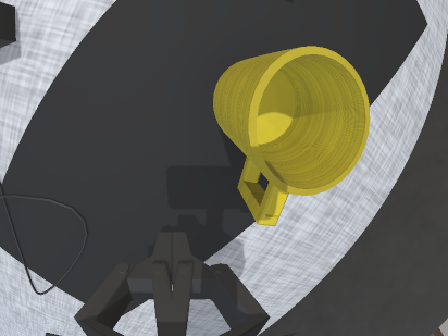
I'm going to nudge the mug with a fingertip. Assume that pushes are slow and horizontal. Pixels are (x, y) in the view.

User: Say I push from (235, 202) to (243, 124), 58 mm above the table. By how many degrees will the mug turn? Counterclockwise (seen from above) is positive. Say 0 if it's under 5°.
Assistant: -19
